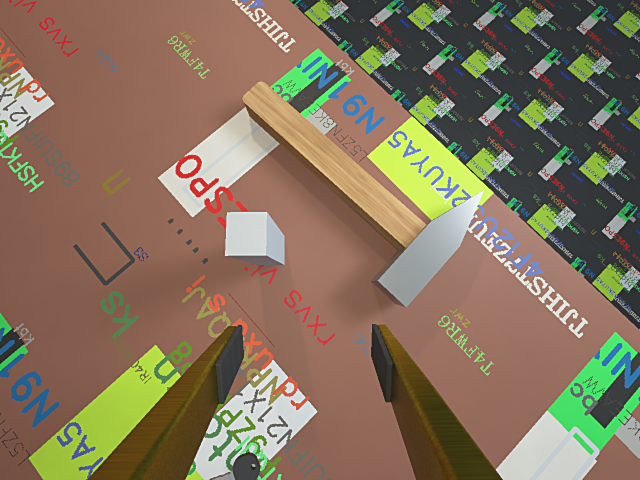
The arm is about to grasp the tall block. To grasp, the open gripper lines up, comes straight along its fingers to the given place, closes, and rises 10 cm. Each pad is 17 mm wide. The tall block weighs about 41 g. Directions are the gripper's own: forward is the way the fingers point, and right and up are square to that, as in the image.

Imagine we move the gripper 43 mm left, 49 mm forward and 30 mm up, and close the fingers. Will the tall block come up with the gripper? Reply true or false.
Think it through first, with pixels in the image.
Open fingertips: (193, 256) and (290, 255)
Their height above the table: 57 mm
Way in: clear.
The fingers overlap it by 24 mm from their tips.
Width at the pads: 24 mm
Once gripped, the pads press on it head-on.
Weight: about 41 g
Center of mass: (261, 243)
The pads can hold that.
Answer: true
